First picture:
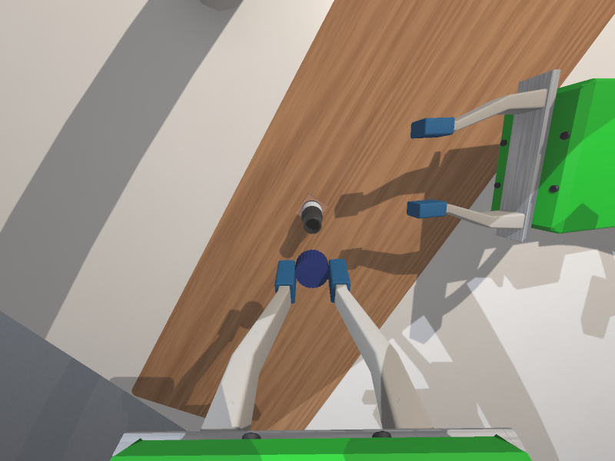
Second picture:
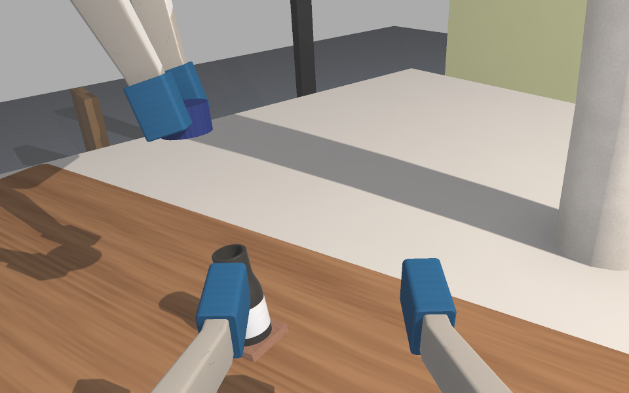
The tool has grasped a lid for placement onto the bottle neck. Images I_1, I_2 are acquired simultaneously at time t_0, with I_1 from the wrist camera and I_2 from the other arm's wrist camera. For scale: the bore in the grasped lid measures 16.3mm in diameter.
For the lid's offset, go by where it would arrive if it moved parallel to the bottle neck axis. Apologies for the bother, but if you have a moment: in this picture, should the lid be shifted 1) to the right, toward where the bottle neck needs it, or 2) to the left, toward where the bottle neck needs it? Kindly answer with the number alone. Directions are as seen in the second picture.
1
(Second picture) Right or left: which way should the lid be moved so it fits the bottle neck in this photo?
right
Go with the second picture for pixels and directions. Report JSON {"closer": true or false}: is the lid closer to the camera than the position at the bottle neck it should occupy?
{"closer": false}
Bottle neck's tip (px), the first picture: x=312, y=225
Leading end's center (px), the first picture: x=311, y=264
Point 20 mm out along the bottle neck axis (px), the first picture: x=313, y=235
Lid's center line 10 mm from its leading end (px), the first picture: x=312, y=271
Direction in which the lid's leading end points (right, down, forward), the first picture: [0.01, -0.34, 0.94]
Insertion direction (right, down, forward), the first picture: [-0.01, -0.40, 0.92]
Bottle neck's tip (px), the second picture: x=228, y=252
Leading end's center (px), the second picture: x=187, y=133
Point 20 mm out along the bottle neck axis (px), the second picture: x=217, y=211
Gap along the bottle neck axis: 54.7 mm
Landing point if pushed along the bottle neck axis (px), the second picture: x=220, y=251
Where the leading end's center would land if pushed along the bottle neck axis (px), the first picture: x=310, y=230
